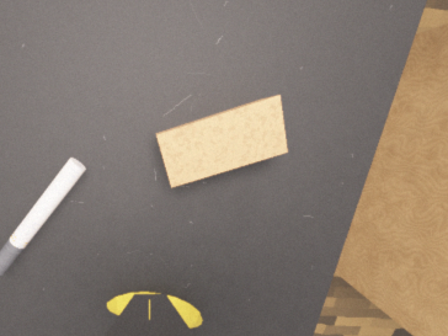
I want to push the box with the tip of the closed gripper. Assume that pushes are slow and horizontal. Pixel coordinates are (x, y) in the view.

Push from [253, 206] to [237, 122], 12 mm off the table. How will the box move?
It slides, and turns counterclockwise by about 40° (seen from above).
